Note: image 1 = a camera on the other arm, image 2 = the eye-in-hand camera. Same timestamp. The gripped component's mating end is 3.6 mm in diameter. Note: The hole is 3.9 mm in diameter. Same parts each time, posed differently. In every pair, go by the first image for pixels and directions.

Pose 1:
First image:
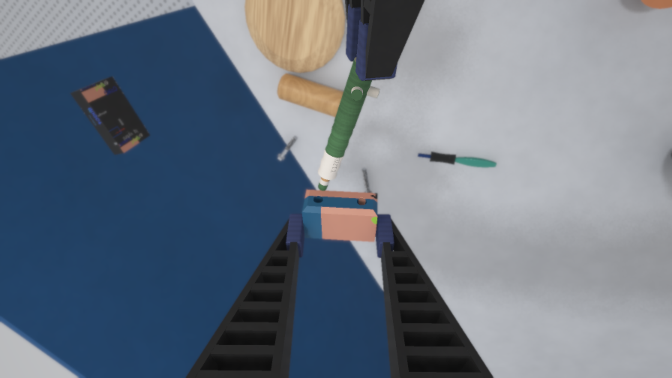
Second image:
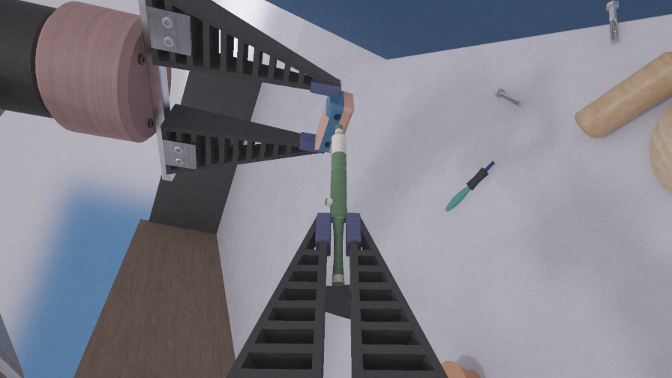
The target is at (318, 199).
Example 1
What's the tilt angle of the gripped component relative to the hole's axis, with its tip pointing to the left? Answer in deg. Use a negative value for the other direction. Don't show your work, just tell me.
+17
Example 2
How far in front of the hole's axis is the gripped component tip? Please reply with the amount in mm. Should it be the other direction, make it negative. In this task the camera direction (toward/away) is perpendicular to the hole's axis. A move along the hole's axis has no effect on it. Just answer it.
-0.8

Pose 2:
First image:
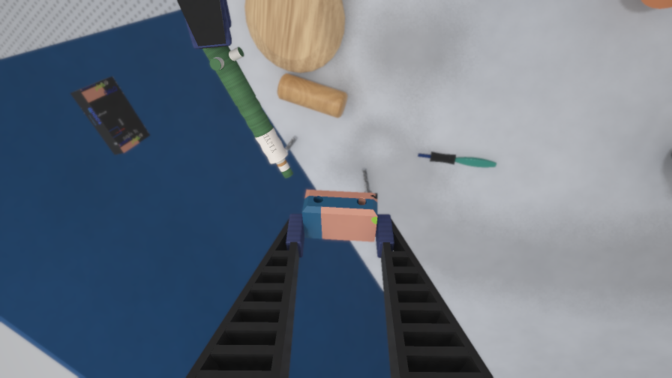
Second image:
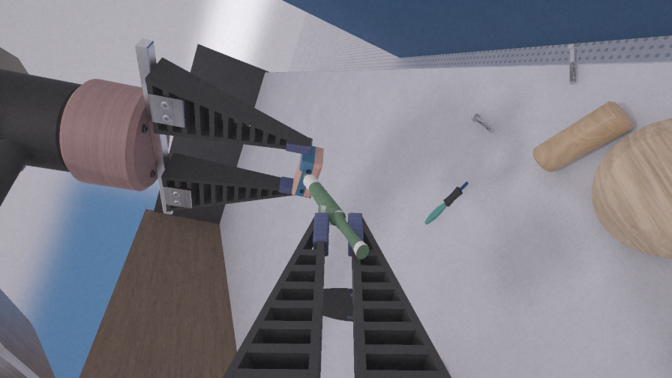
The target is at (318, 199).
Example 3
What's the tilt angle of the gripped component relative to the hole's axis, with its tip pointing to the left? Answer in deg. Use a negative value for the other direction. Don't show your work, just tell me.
-22
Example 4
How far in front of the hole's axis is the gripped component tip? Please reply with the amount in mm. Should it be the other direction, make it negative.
+0.9
